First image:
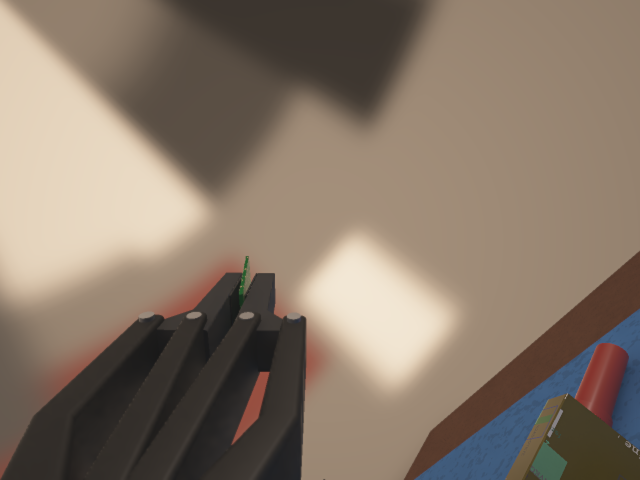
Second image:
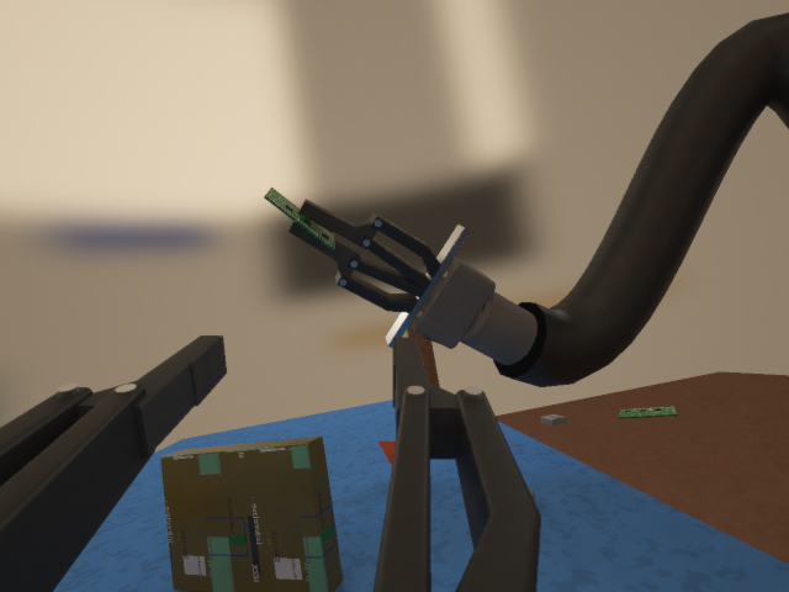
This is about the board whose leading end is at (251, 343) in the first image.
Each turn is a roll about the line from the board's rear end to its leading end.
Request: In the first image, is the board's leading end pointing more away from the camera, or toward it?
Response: away

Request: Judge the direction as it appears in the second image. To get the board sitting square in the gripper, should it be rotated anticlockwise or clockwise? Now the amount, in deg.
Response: 9° anticlockwise

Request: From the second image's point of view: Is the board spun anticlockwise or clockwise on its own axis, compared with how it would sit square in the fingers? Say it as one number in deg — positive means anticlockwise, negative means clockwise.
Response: -9

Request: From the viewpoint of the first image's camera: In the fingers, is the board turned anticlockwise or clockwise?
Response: anticlockwise
